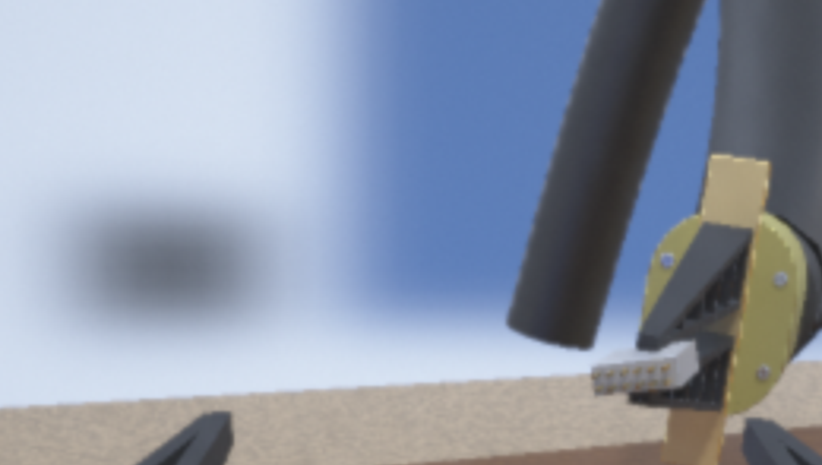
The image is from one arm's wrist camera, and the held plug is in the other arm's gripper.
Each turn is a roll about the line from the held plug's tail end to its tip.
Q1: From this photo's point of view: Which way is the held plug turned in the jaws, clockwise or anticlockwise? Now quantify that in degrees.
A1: Anticlockwise, 17 degrees
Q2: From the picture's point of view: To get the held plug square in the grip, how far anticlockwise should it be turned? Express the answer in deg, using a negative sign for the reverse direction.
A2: -17
